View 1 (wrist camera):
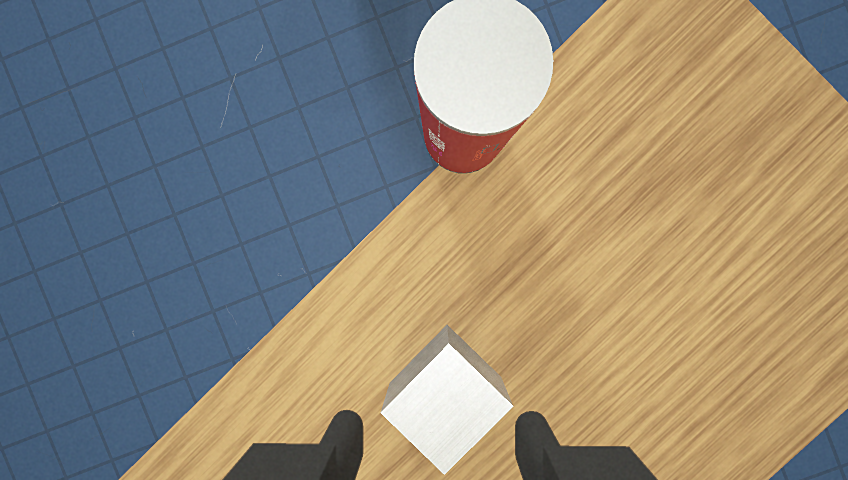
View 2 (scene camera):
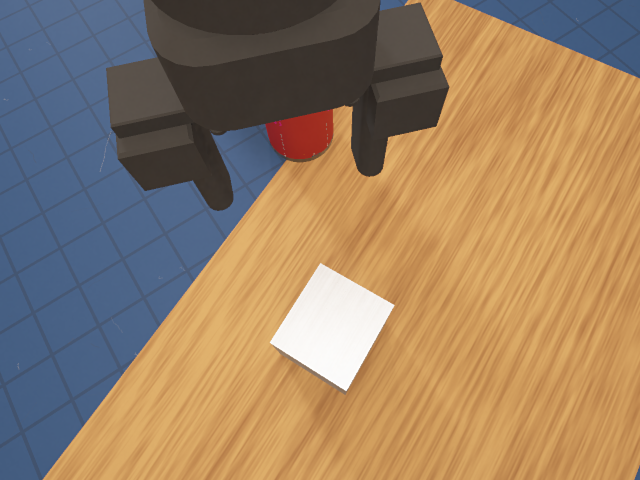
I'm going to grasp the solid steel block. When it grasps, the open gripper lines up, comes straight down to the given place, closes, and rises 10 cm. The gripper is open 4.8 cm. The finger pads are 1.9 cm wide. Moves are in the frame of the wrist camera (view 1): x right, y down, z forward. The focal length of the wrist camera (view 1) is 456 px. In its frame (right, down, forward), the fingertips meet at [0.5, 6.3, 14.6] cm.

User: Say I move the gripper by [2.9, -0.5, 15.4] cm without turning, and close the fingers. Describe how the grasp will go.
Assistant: A finger hits the solid steel block on the way in.

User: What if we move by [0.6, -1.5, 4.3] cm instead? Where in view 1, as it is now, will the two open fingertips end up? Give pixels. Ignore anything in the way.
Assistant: [393, 355] and [508, 355]
